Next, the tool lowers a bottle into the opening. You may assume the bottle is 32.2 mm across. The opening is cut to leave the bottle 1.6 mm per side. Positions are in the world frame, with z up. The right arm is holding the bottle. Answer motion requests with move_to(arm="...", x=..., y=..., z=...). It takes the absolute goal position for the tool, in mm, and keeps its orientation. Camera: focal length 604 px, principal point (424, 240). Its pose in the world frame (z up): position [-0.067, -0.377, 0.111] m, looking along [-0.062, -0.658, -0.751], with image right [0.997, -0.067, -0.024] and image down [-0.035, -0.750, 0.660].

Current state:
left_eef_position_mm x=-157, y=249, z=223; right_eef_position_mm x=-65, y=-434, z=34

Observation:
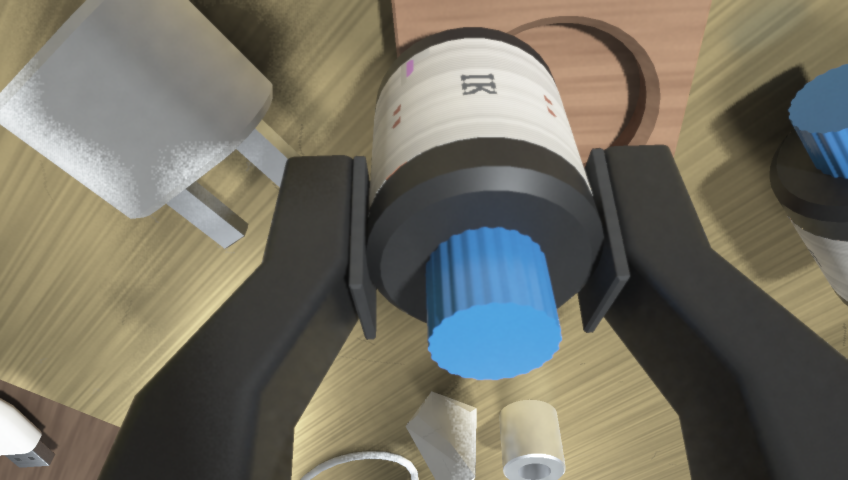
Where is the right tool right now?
x=-65, y=-434, z=34
